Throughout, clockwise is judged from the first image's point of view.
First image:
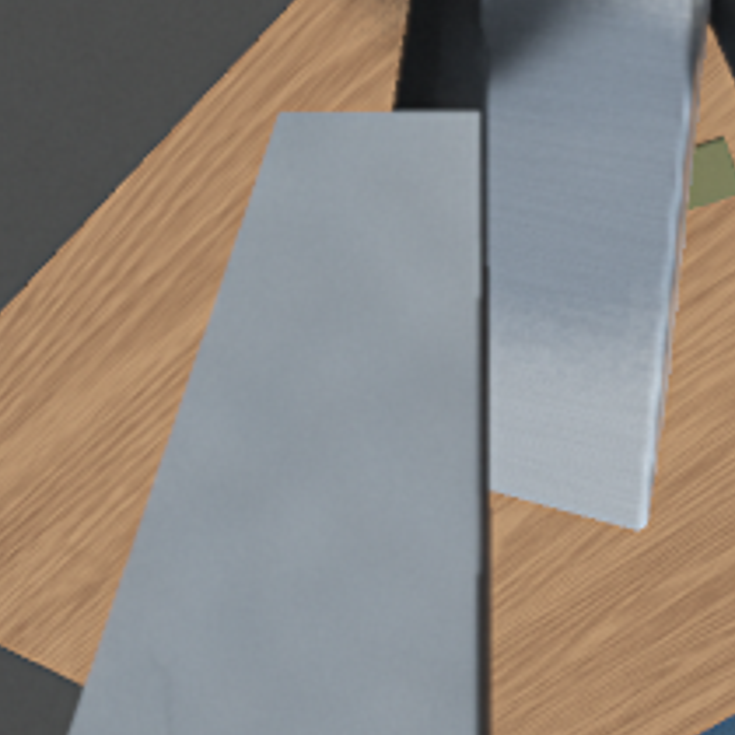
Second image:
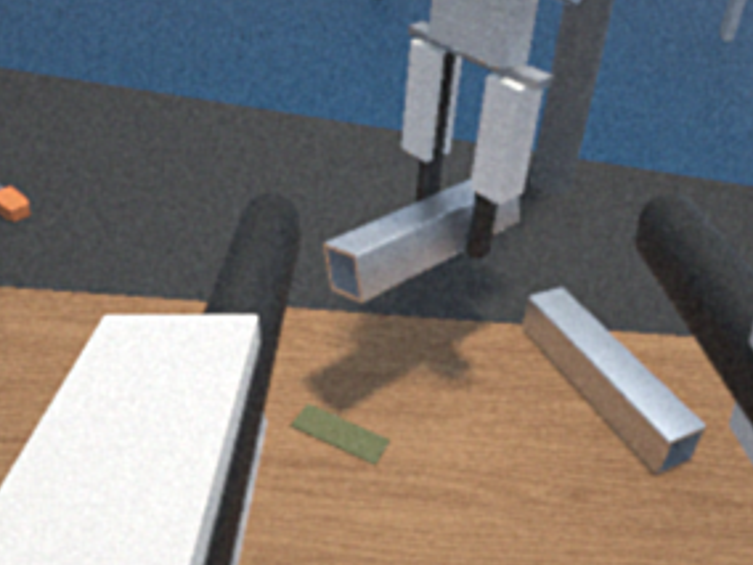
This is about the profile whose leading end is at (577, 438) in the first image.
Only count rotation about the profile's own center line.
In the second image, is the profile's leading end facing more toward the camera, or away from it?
toward
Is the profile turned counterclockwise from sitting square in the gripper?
no
